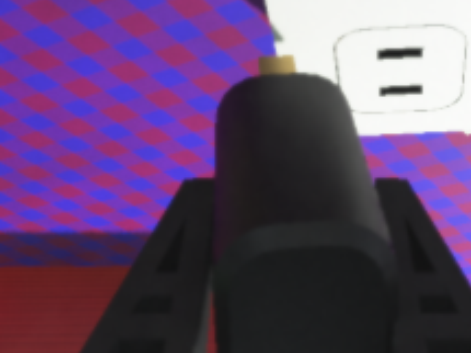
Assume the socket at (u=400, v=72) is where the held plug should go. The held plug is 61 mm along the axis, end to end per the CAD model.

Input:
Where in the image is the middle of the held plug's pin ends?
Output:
(277, 91)
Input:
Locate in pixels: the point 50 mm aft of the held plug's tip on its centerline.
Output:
(300, 266)
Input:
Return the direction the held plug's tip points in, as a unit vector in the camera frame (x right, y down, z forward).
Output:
[-0.08, -0.30, 0.95]
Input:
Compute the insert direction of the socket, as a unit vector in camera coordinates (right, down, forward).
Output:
[0.00, -0.77, 0.64]
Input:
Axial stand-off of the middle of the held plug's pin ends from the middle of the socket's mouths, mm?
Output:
5.4 mm
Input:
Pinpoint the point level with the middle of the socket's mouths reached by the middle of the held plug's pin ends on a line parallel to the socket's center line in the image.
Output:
(277, 65)
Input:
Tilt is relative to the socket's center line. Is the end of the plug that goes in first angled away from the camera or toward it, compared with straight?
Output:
away
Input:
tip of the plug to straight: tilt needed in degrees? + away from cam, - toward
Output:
-33°
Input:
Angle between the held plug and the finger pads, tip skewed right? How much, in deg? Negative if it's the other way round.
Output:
-5
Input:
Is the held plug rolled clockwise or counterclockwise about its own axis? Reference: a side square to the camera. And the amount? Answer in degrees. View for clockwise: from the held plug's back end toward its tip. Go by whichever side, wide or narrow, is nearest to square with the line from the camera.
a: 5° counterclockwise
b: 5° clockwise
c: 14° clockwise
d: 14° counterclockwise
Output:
b
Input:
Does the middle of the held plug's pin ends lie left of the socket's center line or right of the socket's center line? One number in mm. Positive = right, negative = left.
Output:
-22.6
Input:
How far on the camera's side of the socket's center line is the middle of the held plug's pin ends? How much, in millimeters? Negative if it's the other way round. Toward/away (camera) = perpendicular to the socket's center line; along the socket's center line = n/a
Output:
+3.5
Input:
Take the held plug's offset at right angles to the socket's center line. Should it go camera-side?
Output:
No.
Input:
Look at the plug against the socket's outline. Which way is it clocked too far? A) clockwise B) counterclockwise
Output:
A
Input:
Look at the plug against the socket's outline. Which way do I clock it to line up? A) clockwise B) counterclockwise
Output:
B
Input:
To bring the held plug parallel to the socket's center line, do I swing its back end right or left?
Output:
left
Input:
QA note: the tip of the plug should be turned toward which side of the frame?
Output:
Right
